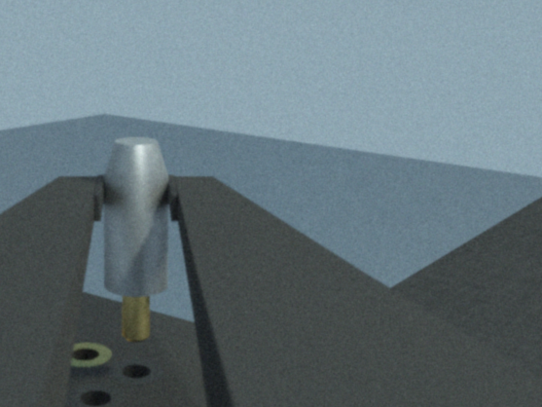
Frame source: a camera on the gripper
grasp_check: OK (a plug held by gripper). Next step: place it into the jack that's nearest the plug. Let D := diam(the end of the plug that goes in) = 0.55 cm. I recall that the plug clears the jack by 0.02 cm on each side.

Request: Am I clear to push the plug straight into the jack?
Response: Yes. It's lined up and straight, so guide it straight in.
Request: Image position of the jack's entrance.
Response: (136, 371)
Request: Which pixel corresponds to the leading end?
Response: (136, 338)
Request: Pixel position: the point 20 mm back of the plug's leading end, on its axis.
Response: (136, 240)
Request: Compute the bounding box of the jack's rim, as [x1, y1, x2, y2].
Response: [121, 364, 150, 378]
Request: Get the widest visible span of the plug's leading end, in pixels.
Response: 19
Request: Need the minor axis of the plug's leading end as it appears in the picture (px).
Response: 8
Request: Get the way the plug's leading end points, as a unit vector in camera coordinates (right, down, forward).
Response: [0.00, 0.98, 0.18]
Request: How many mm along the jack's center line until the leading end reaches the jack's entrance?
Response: 7.0 mm
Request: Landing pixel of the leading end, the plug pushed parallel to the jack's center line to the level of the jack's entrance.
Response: (136, 371)
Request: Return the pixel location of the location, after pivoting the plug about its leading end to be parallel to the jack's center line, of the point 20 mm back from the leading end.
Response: (136, 240)
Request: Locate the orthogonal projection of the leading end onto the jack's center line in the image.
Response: (136, 338)
